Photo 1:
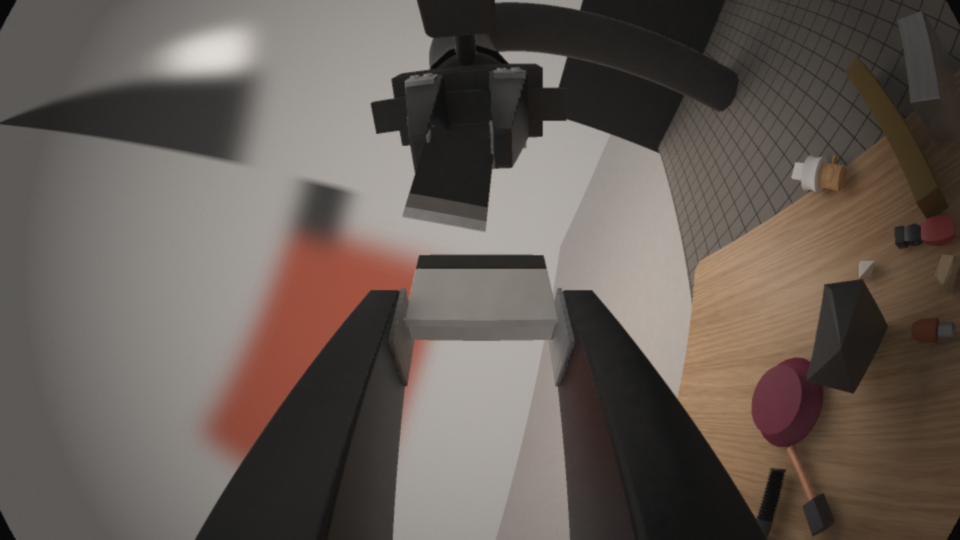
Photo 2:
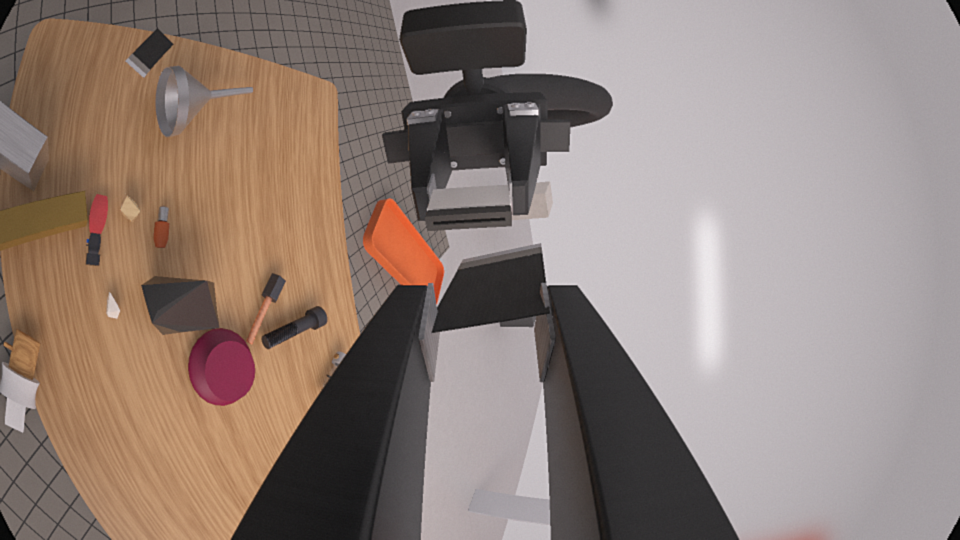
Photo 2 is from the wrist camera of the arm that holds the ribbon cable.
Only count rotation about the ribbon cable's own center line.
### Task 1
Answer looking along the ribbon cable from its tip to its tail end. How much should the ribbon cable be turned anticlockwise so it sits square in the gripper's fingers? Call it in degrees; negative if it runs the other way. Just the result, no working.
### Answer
14.6
